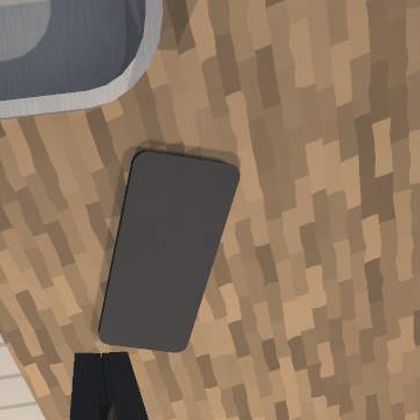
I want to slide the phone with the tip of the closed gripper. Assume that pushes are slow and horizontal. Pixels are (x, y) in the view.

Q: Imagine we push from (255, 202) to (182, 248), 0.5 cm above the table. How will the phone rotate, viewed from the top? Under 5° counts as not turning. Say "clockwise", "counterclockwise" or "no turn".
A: counterclockwise
